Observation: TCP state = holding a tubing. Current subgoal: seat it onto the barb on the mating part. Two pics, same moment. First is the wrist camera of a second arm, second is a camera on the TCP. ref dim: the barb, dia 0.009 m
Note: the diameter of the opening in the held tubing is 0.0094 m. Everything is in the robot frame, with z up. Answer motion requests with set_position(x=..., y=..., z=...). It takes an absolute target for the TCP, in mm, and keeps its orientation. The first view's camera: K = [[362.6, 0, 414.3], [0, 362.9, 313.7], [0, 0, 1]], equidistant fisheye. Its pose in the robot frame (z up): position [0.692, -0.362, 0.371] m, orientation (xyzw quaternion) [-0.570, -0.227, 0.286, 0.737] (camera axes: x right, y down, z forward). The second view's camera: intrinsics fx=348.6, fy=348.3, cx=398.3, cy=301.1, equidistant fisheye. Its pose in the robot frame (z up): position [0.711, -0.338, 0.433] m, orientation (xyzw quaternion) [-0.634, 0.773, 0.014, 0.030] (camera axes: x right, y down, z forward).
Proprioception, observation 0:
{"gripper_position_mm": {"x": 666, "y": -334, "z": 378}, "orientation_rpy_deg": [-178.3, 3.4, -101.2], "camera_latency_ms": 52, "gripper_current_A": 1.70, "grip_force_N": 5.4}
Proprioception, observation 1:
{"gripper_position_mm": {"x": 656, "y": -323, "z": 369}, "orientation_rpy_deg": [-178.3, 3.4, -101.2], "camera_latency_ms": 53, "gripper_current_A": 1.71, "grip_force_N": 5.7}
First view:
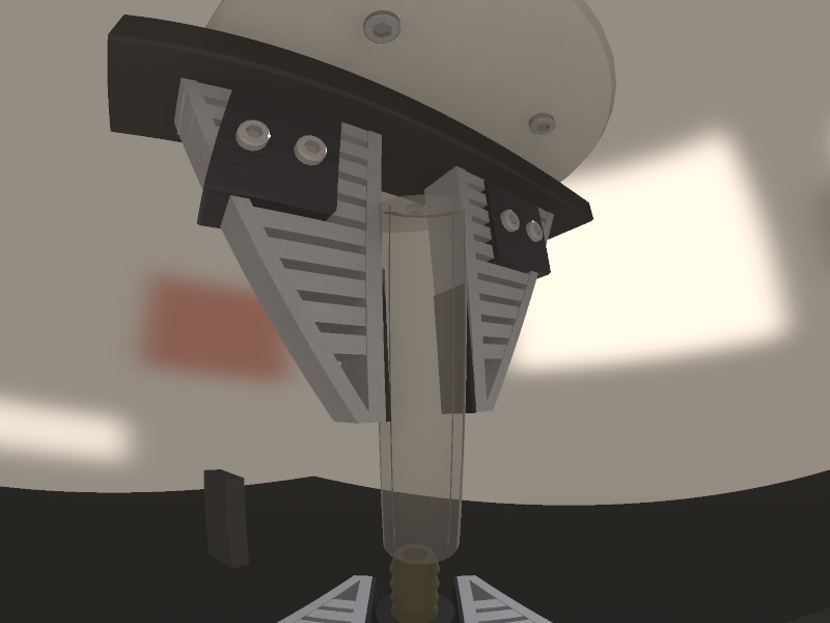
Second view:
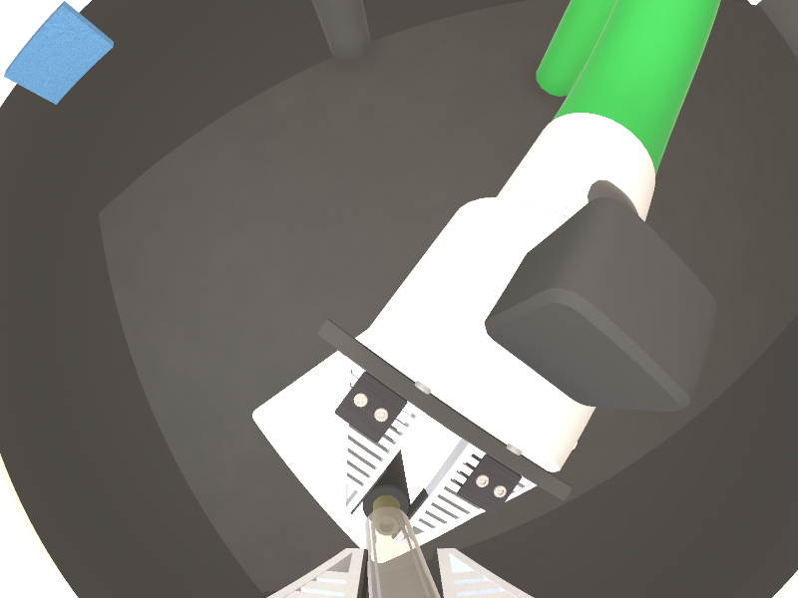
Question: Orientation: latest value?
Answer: [-178.3, 3.4, -101.2]
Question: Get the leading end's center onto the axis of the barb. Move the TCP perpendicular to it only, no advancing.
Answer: set_position(x=654, y=-322, z=369)
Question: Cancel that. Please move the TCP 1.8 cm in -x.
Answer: set_position(x=638, y=-323, z=369)
